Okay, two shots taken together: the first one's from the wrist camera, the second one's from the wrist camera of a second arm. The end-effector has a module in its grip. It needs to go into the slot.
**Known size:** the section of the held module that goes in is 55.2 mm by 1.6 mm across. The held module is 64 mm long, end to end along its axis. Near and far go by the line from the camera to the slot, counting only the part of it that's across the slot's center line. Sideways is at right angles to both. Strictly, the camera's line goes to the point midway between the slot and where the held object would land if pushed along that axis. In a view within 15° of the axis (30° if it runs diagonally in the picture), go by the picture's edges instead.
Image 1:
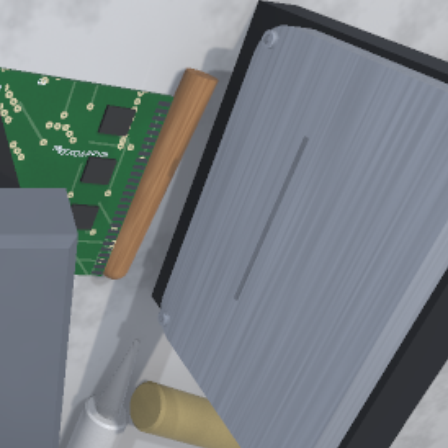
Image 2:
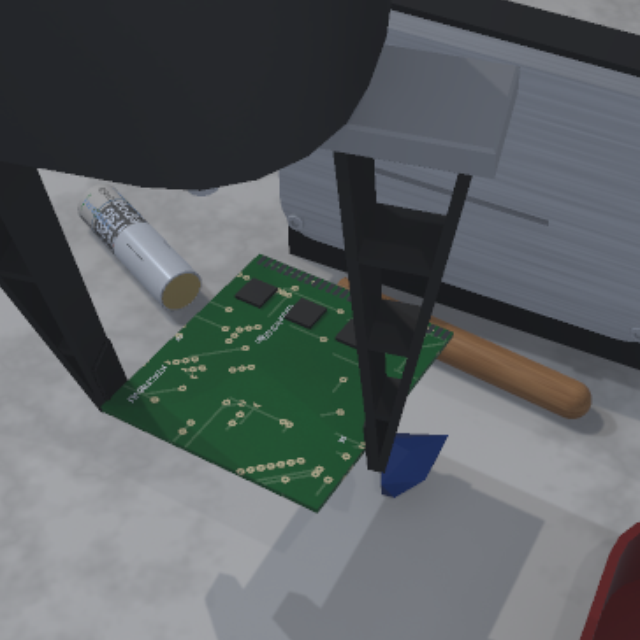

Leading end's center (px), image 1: [134, 191]
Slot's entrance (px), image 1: [268, 223]
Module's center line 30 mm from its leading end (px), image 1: [34, 181]
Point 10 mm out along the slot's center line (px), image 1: [239, 222]
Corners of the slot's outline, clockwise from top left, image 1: [303, 137], [308, 140], [237, 300], [234, 296]
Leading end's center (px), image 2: [354, 293]
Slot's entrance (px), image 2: [451, 193]
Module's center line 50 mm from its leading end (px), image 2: [242, 418]
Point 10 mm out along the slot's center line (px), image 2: [436, 215]
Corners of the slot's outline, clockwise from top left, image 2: [358, 162], [547, 220], [546, 225], [358, 167]
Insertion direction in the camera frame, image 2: [0.40, -0.67, 0.63]
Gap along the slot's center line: 45.0 mm
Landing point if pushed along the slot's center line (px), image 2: [424, 190]
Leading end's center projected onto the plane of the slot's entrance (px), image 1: [275, 198]
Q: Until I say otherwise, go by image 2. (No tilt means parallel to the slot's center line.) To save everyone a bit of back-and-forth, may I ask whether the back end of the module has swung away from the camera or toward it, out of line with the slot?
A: Toward
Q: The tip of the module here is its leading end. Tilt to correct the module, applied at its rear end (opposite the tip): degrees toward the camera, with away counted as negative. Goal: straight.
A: -2°
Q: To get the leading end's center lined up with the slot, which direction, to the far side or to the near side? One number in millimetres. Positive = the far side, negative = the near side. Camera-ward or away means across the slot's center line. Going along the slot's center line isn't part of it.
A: -4.4
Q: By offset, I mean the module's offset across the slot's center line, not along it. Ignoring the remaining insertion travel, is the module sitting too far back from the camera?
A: Yes.
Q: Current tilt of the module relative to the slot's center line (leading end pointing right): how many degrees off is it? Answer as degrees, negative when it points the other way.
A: 6
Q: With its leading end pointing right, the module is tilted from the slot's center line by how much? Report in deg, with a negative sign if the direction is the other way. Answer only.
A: 6
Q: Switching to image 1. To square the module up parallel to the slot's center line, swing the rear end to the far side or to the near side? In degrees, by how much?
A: Far side, 6 degrees
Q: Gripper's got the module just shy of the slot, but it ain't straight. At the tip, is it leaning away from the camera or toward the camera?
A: Away
